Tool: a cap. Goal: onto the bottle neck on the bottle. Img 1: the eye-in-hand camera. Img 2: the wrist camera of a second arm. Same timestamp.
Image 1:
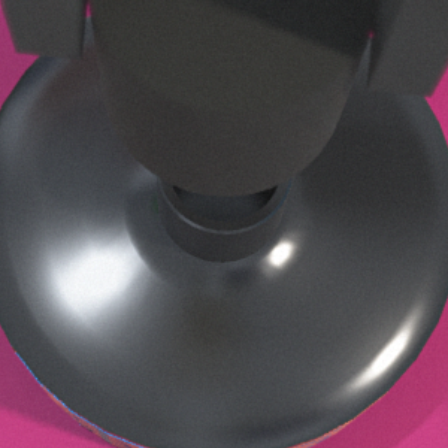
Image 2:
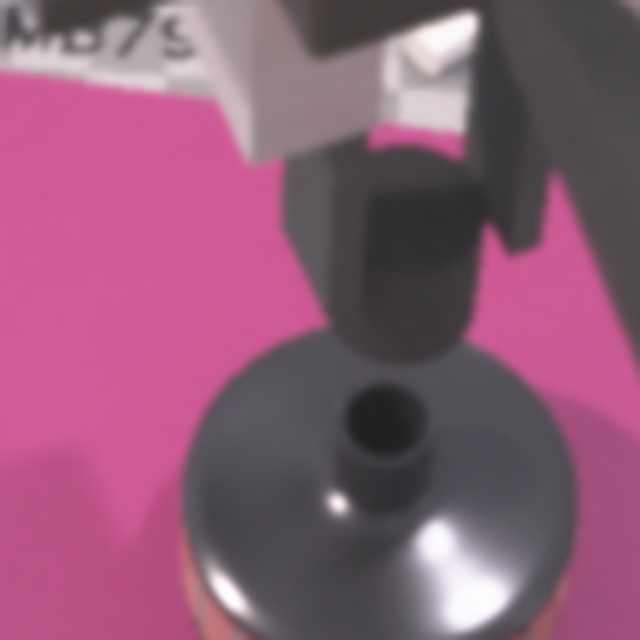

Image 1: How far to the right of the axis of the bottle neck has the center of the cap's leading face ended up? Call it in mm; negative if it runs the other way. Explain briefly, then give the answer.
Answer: Lower end at [224, 79], bottle neck at [225, 166]
Gap along the axis ≈ 26.8 mm
Pushed straight on, it lands at [214, 174]
Its miss has a component of 9.5 px left
Scale that way ≈ 10.21 px/mm
Offset = 9.5 / 10.21 = 0.9 mm
Final answer: -0.9
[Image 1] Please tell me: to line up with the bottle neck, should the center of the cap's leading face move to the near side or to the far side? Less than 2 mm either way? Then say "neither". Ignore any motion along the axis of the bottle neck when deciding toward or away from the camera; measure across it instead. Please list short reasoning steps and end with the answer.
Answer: Image 1: lower end at [224, 79], bottle neck at [225, 166]
Image 2: lower end at [399, 301], bottle neck at [386, 420]
Let g be the gap along the axis, d the offset away from image 1's camera, and s the offset to the right in image 1
s ≈ -0.9 mm
In image 1 it looks 6.7 mm out along the axis: 0.28 g + 0.96 d + 0.01 s = 6.7
In image 2 it looks 14.6 mm out along the axis: 0.51 g - 0.77 d - 0.39 s = 14.6
Solving: g = 26.7 mm, d = -0.8 mm
Final answer: neither
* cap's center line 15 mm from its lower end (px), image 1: [231, 1]
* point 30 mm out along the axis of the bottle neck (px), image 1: [239, 54]
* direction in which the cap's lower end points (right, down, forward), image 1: [-0.04, 0.15, 0.99]
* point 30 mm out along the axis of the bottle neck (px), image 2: [396, 295]
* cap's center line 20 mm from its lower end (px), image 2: [407, 208]
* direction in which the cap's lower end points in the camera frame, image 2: [-0.03, 0.67, 0.74]
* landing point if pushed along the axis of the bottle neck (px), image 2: [389, 412]
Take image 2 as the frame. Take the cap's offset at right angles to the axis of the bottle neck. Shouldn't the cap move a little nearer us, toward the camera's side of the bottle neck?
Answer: Yes
